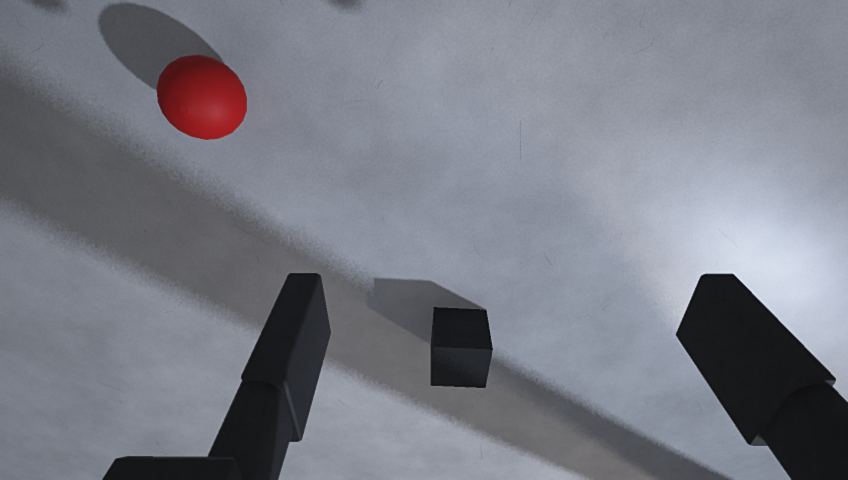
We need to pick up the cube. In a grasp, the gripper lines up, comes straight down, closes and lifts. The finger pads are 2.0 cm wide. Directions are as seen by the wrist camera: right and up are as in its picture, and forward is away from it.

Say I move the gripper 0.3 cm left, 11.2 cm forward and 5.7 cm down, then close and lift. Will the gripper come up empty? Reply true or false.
true
